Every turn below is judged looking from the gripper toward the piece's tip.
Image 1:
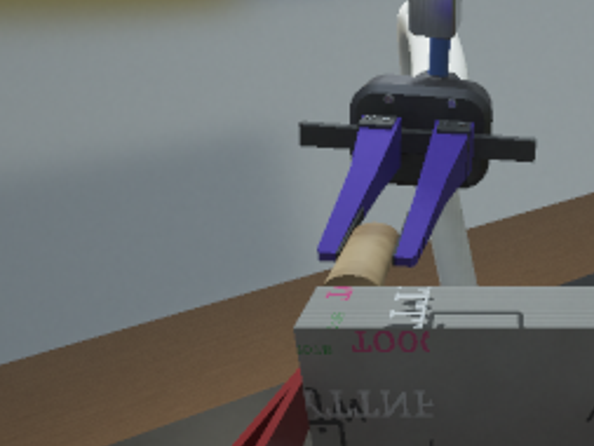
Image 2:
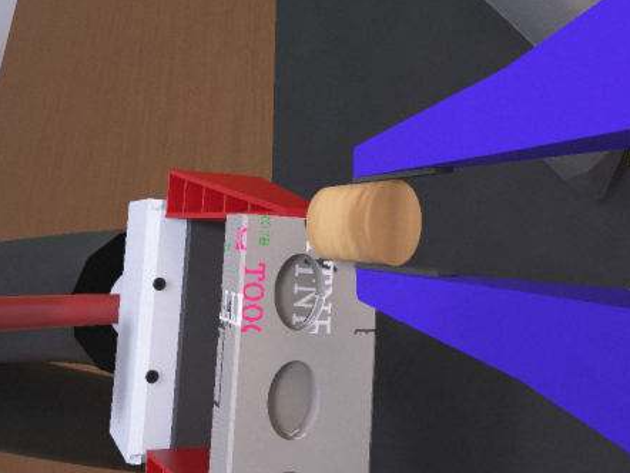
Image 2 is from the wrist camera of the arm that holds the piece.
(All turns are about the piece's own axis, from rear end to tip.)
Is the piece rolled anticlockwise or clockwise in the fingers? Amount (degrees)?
clockwise, 4°
